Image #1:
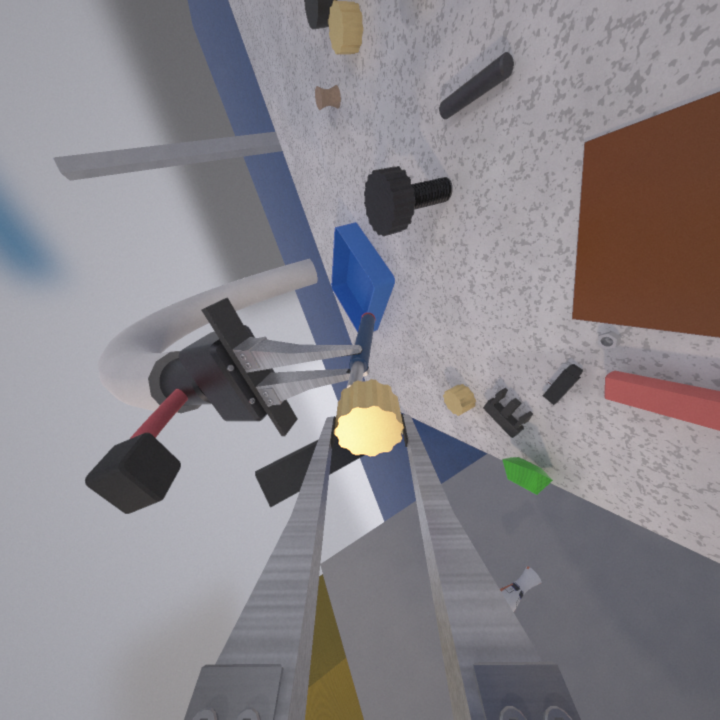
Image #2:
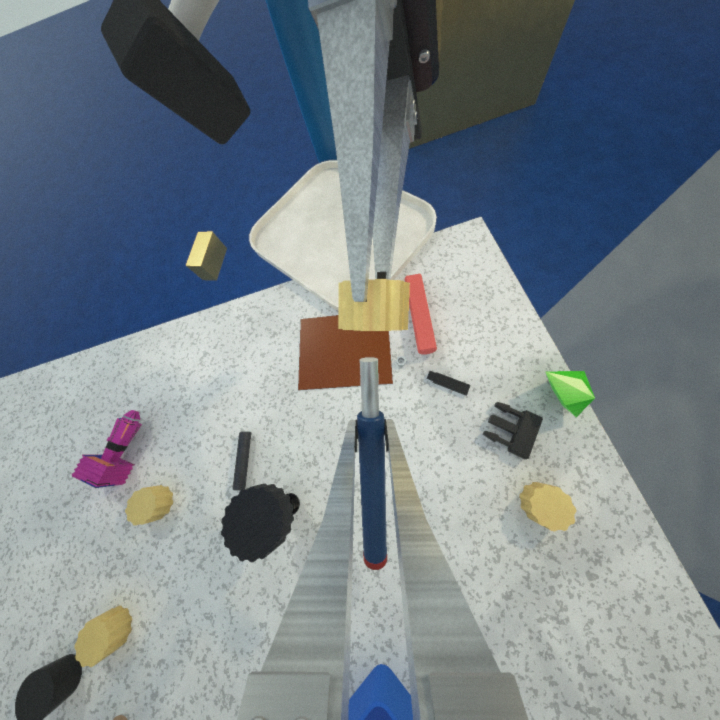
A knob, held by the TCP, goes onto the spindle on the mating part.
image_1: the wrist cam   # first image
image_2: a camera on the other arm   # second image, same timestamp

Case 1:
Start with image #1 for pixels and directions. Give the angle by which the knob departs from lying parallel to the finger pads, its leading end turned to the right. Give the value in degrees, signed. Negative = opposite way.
0
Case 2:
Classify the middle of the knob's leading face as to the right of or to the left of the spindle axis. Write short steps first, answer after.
Leading end at (368, 404), spindle at (353, 390)
Gap along the axis ≈ 12.6 mm
Pushed straight on, it lands at (369, 390)
Its miss has a component of 16.1 px to the right
Scale that way ≈ 1.71 px/mm
Offset = 16.1 / 1.71 = 9.4 mm
So: Right
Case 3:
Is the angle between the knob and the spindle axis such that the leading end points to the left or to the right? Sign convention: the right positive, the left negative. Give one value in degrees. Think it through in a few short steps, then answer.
Leading end at (368, 404)
20 mm back along its center line: (369, 431)
If it were straight, that would be at (364, 430)
The difference has a component of 4.2 px to the right
At about 2.1 px/mm, that's 4.2 / 2.1 = 2.0 mm
Its tail end leans asin(2.0 / 20) = 6° that way, so its leading end points to the left
So: -6
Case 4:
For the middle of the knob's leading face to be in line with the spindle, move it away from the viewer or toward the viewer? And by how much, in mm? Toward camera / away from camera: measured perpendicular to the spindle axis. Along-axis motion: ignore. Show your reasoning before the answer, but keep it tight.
Image #1: leading end at (368, 404), spindle at (353, 390)
Image #2: leading end at (373, 328), spindle at (368, 359)
Let g be the gap along the axis, d the offset away from image #1's camera, and s the offset to the right in image #1
s ≈ 9.4 mm
In image #1 it looks 5.7 mm out along the axis: 0.6 g + 0.8 d - 0.04 s = 5.7
In image #2 it looks 14.5 mm out along the axis: 0.97 g - 0.11 d + 0.22 s = 14.5
Solving: g = 12.6 mm, d = -1.9 mm
So: Away, 1.9 mm
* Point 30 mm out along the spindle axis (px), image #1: (345, 426)
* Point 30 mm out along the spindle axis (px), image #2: (366, 291)
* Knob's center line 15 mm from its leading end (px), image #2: (373, 296)
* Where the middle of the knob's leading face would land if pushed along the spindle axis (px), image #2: (373, 354)
